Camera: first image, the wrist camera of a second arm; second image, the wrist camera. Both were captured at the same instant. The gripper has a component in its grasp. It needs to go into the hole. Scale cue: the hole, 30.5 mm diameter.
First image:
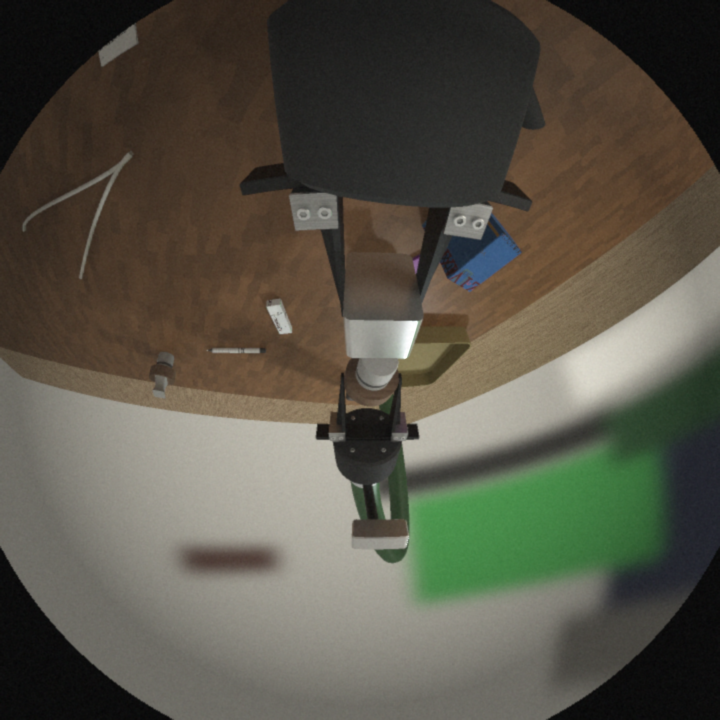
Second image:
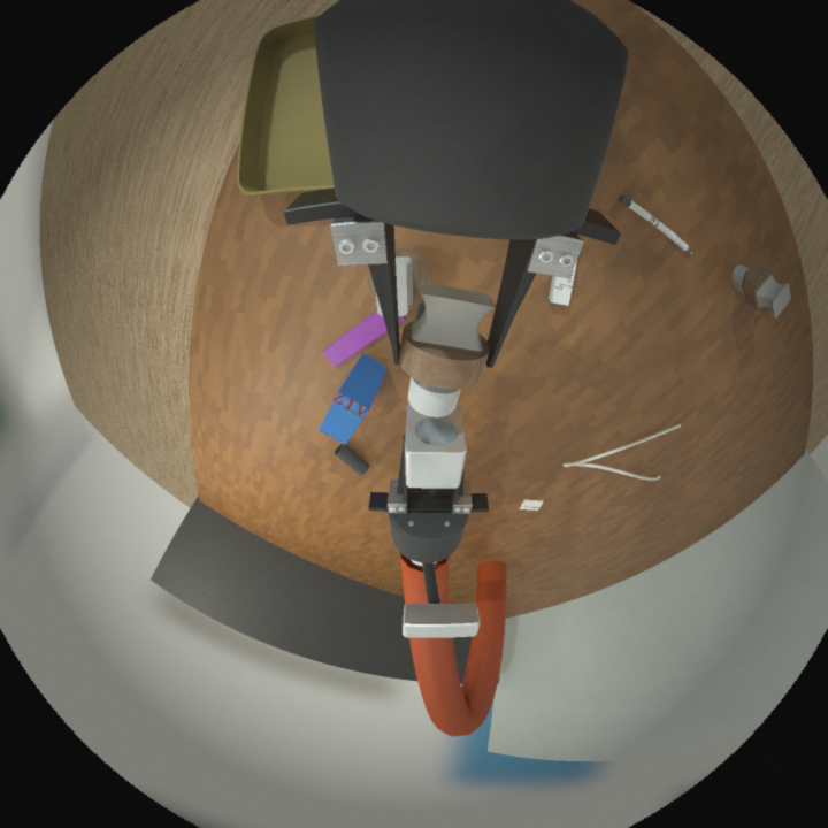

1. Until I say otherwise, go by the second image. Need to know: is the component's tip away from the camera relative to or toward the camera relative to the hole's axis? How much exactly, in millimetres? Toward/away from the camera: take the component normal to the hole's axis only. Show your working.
The second image: tip at [431, 401], hole at [436, 430]
The first image: tip at [380, 359], hole at [375, 330]
Let g be the gap along the axis, d the offset away from the second image's camera, and s the offset to the right in the second image
s ≈ -4.5 mm
In the second image it looks 17.3 mm out along the axis: 0.72 g + 0.69 d + 0.01 s = 17.3
In the first image it looks 21.0 mm out along the axis: 0.57 g - 0.8 d + 0.16 s = 21.0
Solving: g = 29.8 mm, d = -5.9 mm
=> 5.9 mm toward
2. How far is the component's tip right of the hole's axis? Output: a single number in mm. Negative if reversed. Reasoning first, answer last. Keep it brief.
Tip at [431, 401], hole at [436, 430]
Gap along the axis ≈ 29.8 mm
Pushed straight in, it lands at [429, 435]
Its miss has a component of 6.5 px left
Scale that way ≈ 1.45 px/mm
Offset = 6.5 / 1.45 = 4.5 mm
=> -4.5
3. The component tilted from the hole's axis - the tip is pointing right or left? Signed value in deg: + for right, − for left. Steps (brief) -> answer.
Tip at [431, 401]
50 mm back along its center line: [449, 327]
If it were straight, that would be at [435, 326]
The difference has a component of 13.8 px right
At about 1.93 px/mm, that's 13.8 / 1.93 = 7.2 mm
Its rear end leans asin(7.2 / 50) = 8° that way, so its tip points left
=> -8
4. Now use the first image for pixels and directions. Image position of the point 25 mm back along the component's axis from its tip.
[373, 372]
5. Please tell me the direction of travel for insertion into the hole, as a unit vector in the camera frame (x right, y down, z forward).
[0.01, -0.47, -0.88]
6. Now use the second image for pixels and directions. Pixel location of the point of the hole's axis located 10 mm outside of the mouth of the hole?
[437, 419]
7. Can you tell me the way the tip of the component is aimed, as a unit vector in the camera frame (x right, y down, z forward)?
[-0.15, 0.74, 0.66]
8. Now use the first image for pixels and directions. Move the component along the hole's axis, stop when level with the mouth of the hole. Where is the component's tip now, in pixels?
[383, 337]
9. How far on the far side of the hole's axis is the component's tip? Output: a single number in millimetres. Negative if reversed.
-4.7
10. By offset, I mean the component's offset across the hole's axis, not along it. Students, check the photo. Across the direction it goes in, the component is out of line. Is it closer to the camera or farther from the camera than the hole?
Closer
